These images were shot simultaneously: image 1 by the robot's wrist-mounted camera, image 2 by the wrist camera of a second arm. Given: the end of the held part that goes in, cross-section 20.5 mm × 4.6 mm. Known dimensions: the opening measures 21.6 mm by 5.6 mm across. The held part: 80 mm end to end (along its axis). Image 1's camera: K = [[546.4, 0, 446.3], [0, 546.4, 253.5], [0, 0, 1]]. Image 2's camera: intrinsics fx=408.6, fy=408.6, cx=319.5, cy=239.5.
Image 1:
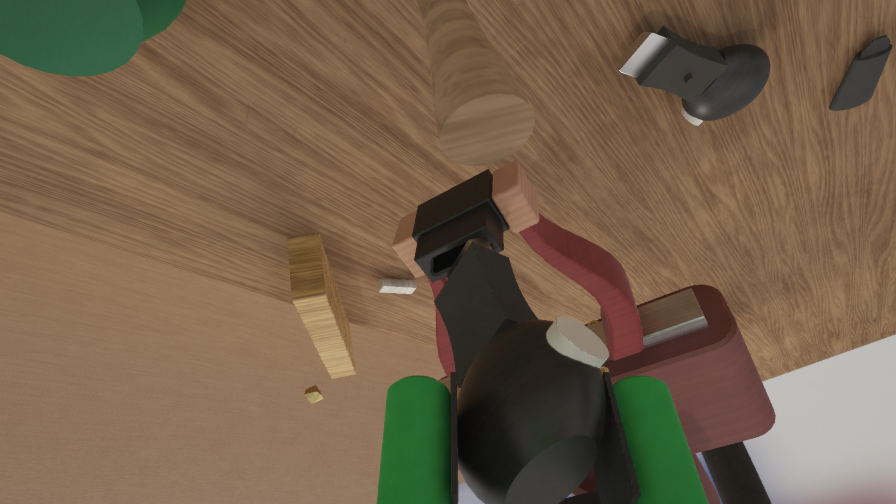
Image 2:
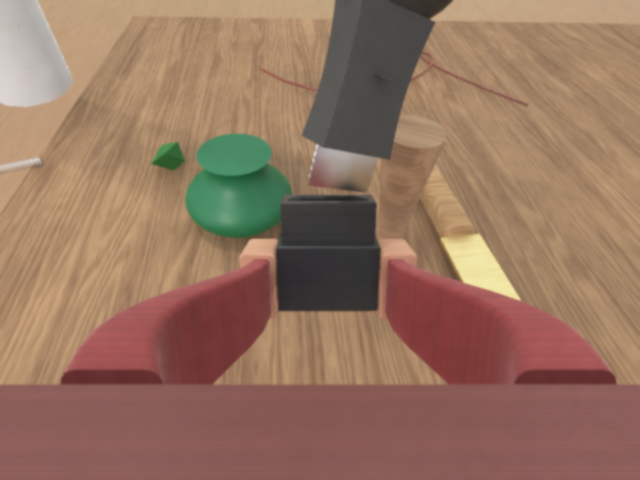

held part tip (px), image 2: (334,186)
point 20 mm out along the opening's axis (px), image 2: (328,126)
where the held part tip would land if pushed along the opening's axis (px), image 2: (334,198)
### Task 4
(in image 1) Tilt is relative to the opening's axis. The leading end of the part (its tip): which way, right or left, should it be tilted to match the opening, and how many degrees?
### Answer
Right, 14°
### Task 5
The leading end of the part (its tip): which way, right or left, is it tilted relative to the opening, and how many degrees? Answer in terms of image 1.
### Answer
Left, 14°
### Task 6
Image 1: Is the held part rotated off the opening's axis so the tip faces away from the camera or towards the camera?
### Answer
away
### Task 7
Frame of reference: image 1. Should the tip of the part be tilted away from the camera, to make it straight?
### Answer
No
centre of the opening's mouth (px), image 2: (328,198)
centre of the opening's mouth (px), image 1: (458,256)
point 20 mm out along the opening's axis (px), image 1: (455,297)
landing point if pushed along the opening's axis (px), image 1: (463,253)
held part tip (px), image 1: (463,259)
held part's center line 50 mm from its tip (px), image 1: (507,370)
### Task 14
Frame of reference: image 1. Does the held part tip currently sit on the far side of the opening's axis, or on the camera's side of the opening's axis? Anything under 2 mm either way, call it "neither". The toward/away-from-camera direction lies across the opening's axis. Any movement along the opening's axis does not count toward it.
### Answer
neither
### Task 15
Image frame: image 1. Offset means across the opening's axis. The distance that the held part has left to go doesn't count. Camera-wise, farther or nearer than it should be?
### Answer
Nearer
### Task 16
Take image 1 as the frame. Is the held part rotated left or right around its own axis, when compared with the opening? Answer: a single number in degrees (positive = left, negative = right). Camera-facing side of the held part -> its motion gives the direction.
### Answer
27
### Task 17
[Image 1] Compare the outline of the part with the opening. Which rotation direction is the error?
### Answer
Counterclockwise
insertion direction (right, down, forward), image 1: [0.06, -0.60, 0.80]
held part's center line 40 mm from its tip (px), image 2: (377,36)
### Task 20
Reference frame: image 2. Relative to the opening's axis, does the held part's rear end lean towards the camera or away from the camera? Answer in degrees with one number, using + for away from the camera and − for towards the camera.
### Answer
-2
